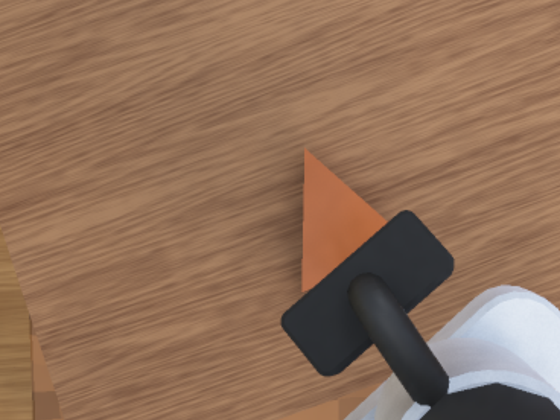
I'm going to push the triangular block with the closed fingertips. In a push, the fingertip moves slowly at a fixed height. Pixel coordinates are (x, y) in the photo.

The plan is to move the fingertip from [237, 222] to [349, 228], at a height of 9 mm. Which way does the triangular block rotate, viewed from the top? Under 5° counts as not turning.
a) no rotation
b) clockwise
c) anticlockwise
a

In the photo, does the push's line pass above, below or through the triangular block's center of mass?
Through it
